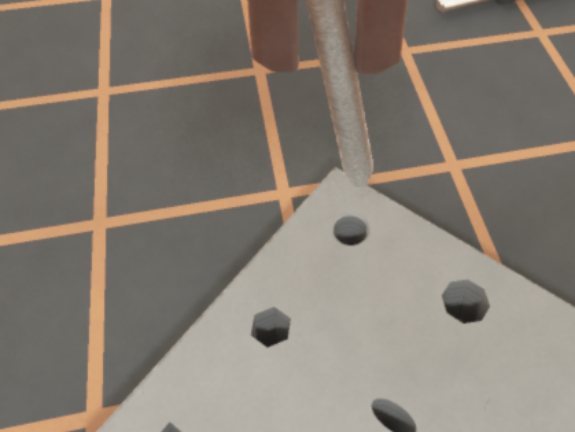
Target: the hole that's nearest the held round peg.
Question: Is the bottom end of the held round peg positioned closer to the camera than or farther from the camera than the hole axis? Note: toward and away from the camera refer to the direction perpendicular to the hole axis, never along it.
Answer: closer

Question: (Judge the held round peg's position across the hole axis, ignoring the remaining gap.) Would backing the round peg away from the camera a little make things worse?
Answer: No

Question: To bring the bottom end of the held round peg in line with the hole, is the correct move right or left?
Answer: left

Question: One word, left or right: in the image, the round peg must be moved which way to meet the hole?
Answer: left

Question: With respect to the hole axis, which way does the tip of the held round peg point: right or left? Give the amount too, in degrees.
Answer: right, 9°

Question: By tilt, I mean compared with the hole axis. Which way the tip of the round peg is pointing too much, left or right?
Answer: It points too much to the right.
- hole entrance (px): (350, 229)
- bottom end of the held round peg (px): (360, 179)
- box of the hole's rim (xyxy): [333, 214, 367, 244]
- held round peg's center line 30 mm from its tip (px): (330, 27)

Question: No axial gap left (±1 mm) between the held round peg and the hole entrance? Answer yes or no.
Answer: no
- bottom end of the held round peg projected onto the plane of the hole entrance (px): (354, 259)
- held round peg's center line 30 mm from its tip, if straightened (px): (372, 24)
